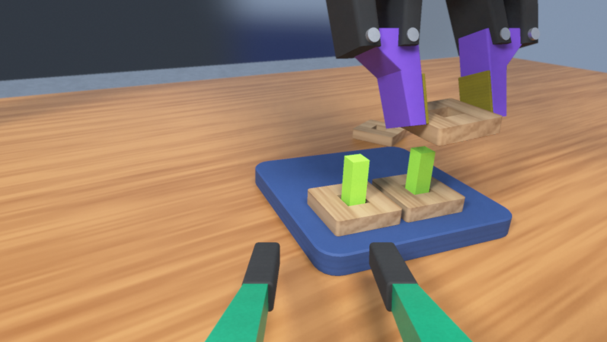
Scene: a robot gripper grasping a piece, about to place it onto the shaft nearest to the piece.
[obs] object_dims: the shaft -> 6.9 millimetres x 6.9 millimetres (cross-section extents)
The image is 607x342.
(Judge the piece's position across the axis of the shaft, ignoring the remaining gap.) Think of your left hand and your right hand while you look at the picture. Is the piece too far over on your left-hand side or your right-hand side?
It's too far over on the right-hand side.
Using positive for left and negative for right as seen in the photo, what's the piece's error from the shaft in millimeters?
-7 mm
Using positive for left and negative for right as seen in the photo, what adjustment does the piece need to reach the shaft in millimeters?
+7 mm
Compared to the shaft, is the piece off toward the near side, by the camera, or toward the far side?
Toward the near side, 5 mm.
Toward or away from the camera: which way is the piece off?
Toward the camera
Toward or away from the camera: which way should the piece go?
Away from the camera
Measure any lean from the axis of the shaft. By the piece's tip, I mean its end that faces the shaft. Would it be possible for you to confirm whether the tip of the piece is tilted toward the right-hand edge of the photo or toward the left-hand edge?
It is tilted toward the right-hand edge.
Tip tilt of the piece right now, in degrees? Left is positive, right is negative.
-4°
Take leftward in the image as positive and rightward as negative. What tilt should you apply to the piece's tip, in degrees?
4°
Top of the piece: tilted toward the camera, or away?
Toward
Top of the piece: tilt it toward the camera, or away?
Away
